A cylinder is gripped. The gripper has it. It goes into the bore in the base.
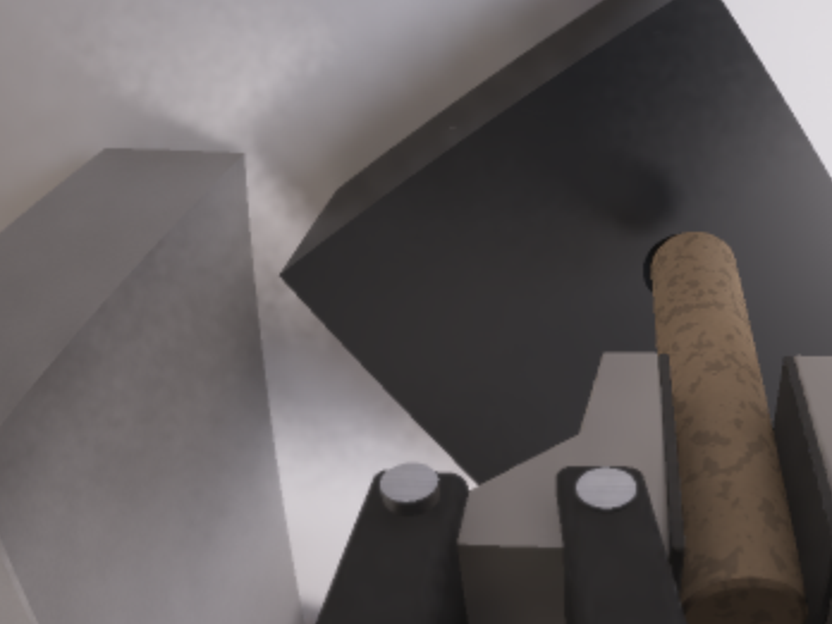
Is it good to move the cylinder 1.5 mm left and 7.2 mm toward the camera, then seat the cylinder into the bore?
Not yet. That move goes the wrong way. Swing the cylinder's back end 3.1° toward the camera, pivoting on its leading end. Shift the cylinder 1.5 mm left and 7.2 mm away from the camera. Then guide it straight in.
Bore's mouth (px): (683, 270)
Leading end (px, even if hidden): (693, 267)
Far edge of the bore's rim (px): (689, 305)
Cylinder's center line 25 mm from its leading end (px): (709, 377)
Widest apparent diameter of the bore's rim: 81 px
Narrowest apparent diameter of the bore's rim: 71 px
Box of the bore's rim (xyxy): [642, 233, 723, 305]
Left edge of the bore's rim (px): (643, 276)
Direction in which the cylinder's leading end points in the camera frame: [0.01, -0.58, 0.81]
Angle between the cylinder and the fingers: 2.4°
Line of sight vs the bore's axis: 27.7°
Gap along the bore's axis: 13.2 mm
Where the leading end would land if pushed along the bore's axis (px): (686, 226)
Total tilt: 3.1°
